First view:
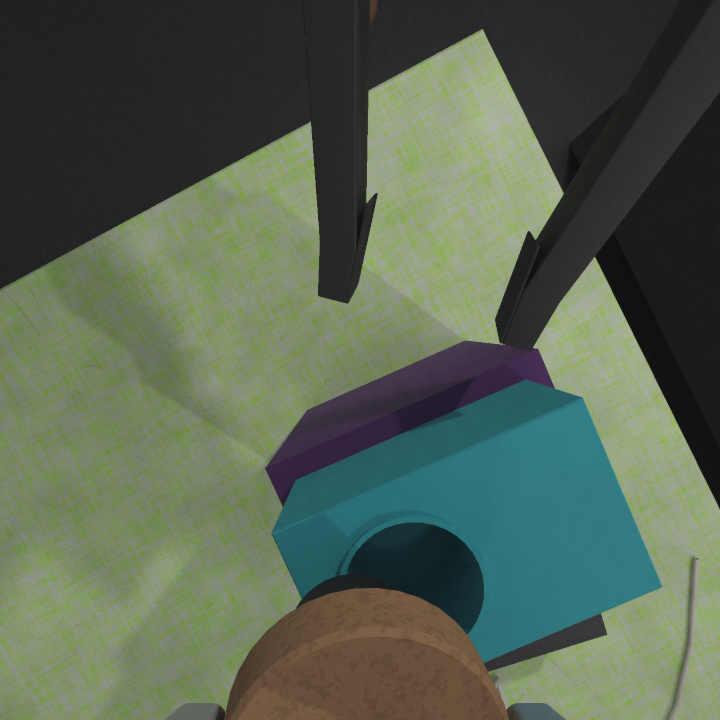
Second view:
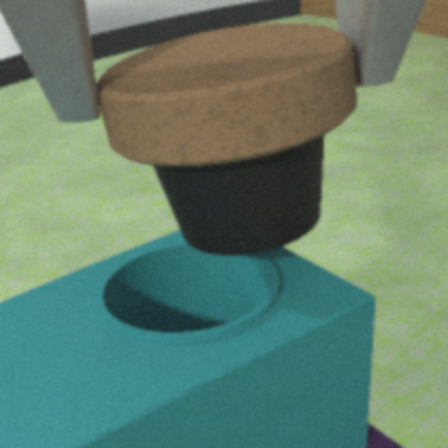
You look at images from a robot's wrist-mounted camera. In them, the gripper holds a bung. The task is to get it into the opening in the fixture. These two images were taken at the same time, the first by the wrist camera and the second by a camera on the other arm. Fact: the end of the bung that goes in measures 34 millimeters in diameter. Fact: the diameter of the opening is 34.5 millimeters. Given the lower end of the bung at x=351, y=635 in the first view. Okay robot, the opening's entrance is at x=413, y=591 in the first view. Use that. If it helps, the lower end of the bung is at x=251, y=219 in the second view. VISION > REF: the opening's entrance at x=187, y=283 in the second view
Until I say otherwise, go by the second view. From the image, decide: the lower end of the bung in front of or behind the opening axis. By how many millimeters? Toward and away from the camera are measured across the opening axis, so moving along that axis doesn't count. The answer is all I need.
Behind, 7.5 mm
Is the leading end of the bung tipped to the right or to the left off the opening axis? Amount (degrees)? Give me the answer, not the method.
Right, 6°
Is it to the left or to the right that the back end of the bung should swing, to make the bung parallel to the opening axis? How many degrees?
Right, 6°
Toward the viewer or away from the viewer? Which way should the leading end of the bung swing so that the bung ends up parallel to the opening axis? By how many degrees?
Toward, 1°
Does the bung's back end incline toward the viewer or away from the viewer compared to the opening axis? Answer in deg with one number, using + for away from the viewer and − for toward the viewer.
-1
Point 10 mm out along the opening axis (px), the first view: x=418, y=615
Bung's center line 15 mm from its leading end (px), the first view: x=357, y=683
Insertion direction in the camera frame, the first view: [0.00, -0.05, 1.00]
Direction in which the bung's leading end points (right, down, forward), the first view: [-0.11, -0.06, 0.99]
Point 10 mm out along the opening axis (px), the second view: x=182, y=239
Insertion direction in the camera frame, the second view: [0.05, 0.80, 0.60]
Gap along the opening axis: 9.4 mm
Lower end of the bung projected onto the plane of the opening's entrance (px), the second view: x=253, y=260
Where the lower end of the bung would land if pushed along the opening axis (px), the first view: x=352, y=611
